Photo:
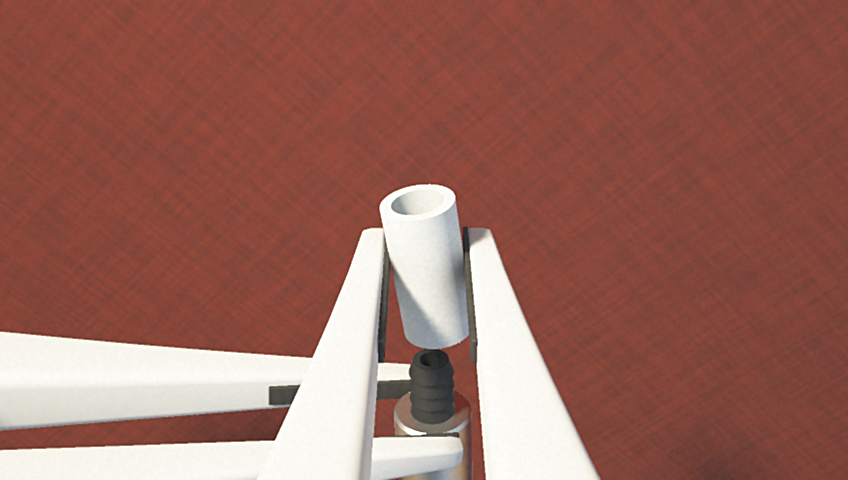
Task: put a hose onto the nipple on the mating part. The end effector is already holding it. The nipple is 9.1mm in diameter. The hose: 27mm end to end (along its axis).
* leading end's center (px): (439,328)
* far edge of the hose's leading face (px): (438,308)
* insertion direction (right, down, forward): [0.03, 0.87, 0.50]
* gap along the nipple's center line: 8.1 mm
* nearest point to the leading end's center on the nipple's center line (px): (429,325)
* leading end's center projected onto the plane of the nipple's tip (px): (440,362)
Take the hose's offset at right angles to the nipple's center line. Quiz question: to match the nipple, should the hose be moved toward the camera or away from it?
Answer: Away from it
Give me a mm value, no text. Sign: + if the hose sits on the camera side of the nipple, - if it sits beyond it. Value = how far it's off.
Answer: 1.1
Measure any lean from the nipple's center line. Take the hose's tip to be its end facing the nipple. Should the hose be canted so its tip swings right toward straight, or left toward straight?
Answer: Left
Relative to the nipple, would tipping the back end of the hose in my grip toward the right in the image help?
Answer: Yes
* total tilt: 6.7 degrees
